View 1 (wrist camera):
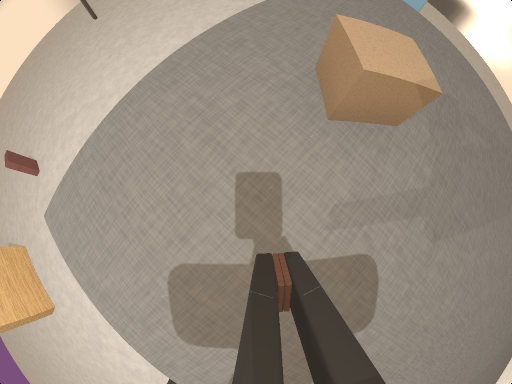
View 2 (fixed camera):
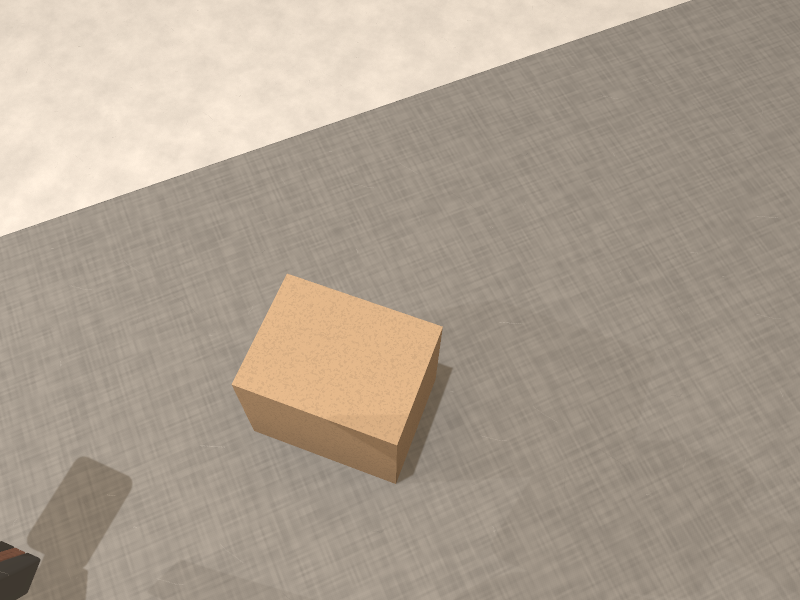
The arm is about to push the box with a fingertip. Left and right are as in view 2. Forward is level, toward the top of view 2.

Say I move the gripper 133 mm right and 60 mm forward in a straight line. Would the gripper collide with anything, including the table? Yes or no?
Yes
